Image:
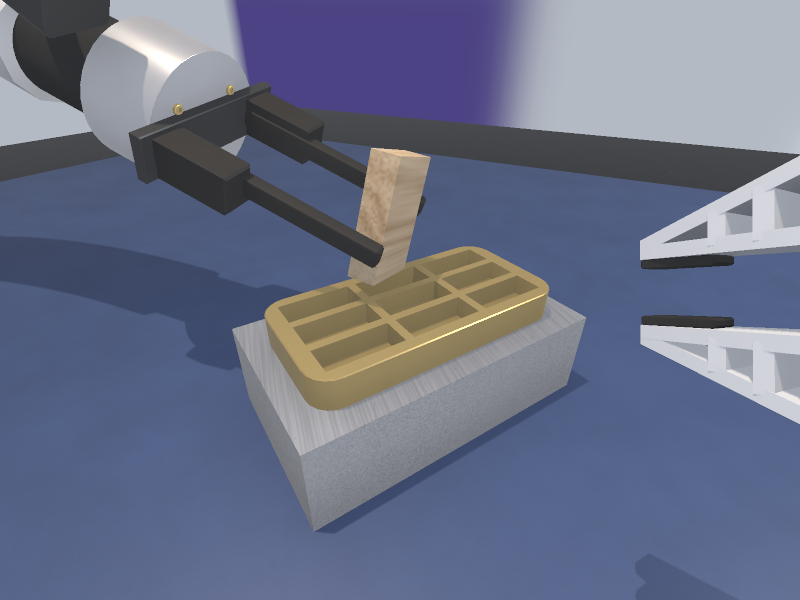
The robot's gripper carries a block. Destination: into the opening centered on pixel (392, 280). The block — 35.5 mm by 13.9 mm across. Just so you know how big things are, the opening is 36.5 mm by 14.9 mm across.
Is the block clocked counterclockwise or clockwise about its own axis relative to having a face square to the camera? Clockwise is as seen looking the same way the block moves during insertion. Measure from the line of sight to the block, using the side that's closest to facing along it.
Clockwise
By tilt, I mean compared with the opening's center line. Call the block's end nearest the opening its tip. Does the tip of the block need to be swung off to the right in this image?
Yes.
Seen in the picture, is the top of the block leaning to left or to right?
right
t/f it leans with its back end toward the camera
false
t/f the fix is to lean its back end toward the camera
true
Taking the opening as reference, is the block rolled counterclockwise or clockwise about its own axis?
Counterclockwise
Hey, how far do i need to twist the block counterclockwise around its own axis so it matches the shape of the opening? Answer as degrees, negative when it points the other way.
-31
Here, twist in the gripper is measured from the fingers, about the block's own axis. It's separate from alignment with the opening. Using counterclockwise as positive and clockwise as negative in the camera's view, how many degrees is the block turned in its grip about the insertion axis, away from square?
-2°
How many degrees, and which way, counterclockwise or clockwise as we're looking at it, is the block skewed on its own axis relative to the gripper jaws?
2 degrees clockwise
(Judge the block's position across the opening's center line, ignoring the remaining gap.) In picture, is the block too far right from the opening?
No
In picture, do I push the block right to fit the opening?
Yes
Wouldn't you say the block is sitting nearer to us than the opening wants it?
Yes
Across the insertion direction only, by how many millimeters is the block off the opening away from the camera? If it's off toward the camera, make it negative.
-4.7 mm
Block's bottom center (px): [377, 272]
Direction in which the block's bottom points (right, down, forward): [-0.22, 0.89, 0.39]
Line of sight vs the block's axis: 70 degrees
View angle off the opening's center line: 61 degrees
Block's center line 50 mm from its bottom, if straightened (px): [375, 171]
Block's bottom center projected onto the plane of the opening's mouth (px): [377, 285]
